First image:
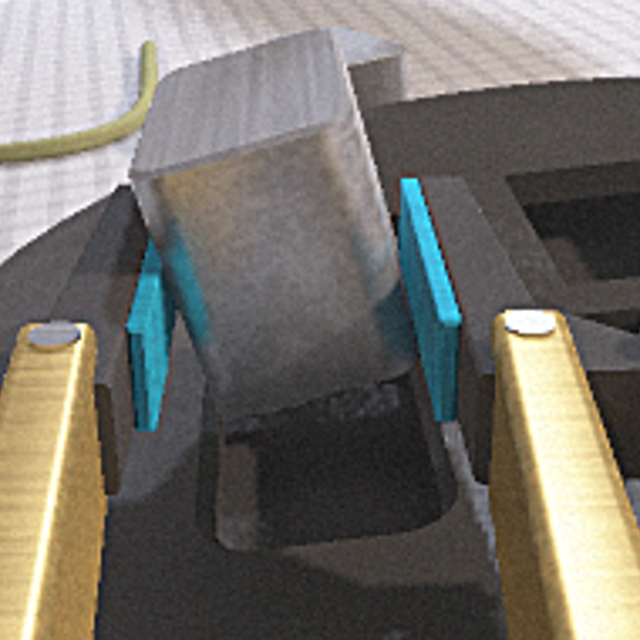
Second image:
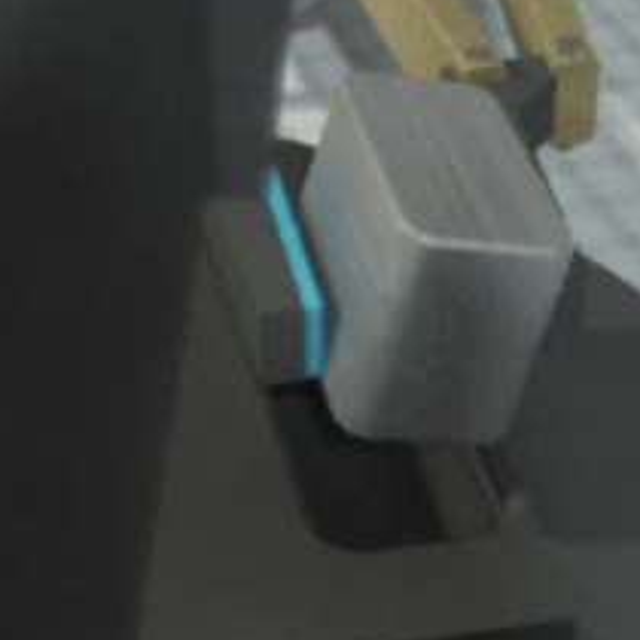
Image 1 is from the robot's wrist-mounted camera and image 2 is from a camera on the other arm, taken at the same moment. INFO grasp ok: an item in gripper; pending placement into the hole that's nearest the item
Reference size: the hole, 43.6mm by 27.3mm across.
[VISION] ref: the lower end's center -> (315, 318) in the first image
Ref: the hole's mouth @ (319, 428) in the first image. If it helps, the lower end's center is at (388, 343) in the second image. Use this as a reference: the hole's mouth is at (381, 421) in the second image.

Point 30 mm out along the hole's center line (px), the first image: (294, 216)
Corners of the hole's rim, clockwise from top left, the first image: (219, 359), (402, 338), (448, 516), (209, 545)
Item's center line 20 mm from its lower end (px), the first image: (268, 175)
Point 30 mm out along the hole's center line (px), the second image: (405, 247)
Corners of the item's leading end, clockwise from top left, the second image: (281, 251), (427, 263), (507, 445), (343, 437)
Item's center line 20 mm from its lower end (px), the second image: (430, 223)
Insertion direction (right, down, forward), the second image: [-0.11, 0.90, 0.41]
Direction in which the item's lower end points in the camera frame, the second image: [-0.28, 0.89, 0.35]
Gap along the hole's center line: 15 mm
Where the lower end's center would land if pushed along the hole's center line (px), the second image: (377, 430)
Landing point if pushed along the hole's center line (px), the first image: (326, 420)
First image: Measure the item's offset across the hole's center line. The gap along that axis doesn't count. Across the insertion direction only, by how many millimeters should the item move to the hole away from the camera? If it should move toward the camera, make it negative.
-2 mm
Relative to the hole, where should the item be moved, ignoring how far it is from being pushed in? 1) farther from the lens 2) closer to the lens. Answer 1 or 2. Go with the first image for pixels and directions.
2
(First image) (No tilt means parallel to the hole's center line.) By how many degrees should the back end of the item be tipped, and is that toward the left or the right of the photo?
10°, toward the right.
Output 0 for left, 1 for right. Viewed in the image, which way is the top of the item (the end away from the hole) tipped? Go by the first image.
0
